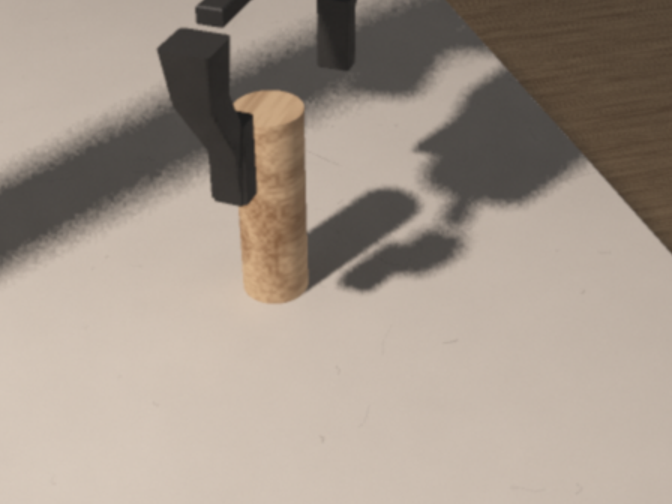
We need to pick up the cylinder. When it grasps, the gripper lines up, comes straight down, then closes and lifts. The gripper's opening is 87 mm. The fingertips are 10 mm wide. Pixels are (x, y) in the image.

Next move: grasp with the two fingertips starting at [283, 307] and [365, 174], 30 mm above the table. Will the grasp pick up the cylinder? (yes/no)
no
